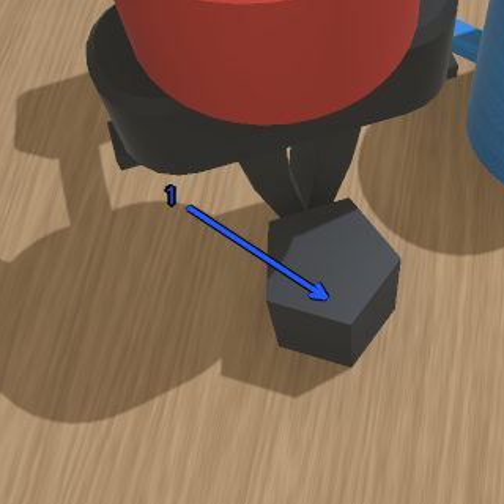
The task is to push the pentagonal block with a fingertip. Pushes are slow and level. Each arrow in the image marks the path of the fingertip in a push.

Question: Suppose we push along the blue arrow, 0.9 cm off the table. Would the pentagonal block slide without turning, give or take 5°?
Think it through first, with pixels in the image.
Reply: The push goes from [189, 208] to [325, 297].
In the image, it goes mostly right.
The center of mass is at [329, 286]. Projected to the push's height, it's at [330, 300].
The push's line passes through the center of mass.
Pushing right, through the center of mass, slides it with almost no turn.
Answer: Yes.
